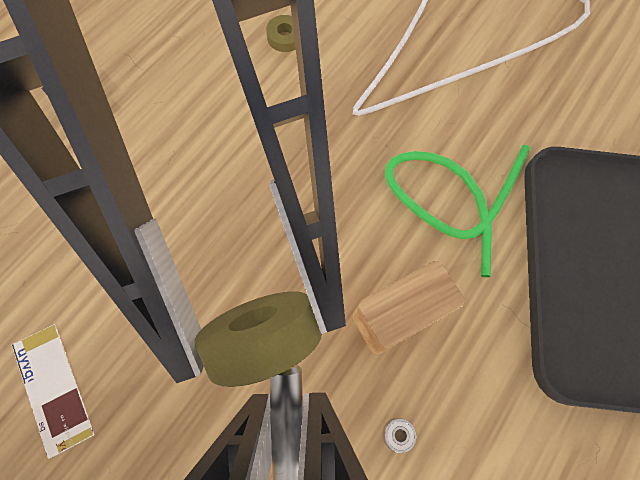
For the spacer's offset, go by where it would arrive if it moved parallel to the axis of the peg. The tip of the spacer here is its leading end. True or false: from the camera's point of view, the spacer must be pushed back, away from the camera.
True
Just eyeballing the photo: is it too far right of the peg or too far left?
It's too far left.
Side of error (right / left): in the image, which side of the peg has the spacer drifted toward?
Left
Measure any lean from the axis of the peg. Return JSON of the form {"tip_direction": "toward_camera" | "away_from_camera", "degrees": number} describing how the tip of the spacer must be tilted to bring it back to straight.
{"tip_direction": "toward_camera", "degrees": 8}
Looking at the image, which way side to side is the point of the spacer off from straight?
Right
